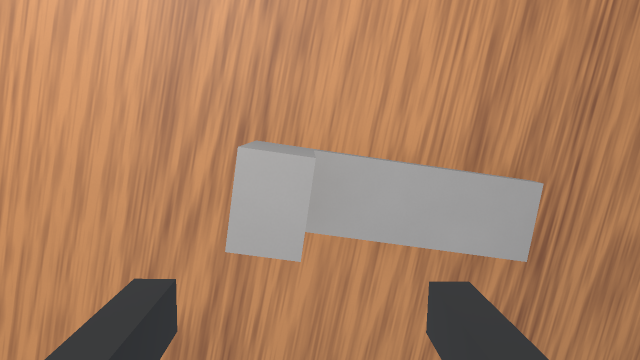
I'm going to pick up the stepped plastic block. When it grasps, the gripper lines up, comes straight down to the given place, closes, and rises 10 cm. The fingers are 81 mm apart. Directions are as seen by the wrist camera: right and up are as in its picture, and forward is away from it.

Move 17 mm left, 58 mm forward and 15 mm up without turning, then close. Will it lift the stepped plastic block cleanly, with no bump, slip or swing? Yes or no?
Yes

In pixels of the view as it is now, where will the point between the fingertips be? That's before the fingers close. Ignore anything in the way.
(270, 235)

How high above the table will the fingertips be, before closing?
22 mm

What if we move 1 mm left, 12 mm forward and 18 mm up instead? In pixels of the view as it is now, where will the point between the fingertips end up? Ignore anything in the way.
(302, 243)

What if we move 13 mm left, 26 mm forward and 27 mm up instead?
(272, 215)

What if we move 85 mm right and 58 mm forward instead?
(492, 268)

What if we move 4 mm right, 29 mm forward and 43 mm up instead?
(316, 173)

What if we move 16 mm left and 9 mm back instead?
(249, 314)

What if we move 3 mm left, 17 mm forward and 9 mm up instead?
(296, 268)
